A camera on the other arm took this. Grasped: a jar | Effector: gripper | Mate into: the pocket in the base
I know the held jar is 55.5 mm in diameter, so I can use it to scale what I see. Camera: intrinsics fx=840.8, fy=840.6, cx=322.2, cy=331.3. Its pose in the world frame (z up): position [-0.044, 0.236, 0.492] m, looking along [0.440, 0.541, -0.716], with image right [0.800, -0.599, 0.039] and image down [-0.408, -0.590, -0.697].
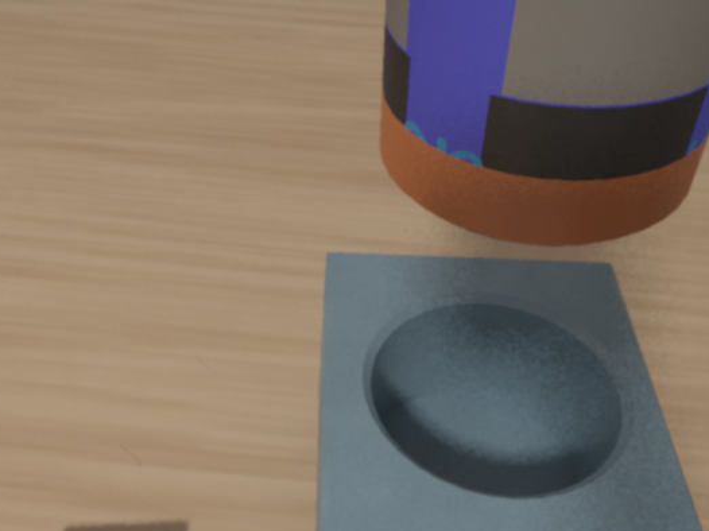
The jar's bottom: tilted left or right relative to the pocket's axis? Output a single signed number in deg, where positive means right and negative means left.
2.8
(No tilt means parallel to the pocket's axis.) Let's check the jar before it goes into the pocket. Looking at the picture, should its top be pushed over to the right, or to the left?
Right
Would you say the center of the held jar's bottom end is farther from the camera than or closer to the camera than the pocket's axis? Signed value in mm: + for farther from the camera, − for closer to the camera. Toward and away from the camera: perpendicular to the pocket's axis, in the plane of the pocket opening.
6
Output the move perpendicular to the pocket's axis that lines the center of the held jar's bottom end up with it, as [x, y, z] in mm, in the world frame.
[-1.6, -7.5, 0.0]
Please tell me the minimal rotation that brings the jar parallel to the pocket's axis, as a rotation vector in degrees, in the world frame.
[2, 2, 0]
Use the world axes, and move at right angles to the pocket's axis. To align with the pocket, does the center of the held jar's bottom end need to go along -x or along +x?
-x
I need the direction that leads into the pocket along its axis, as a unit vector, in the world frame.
[0.00, 0.00, -1.00]
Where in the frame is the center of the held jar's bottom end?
(530, 157)
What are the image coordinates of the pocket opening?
(496, 384)
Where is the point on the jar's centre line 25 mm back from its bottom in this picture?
(556, 25)
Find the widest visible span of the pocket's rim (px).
258 px
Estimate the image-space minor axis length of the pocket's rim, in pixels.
186 px
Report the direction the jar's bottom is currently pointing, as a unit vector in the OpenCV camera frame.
[0.01, 0.71, 0.71]
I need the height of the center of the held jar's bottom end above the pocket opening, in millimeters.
55 mm
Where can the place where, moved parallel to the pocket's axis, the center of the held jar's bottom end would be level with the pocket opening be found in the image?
(478, 360)
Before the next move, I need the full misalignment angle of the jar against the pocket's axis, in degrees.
2.8 deg
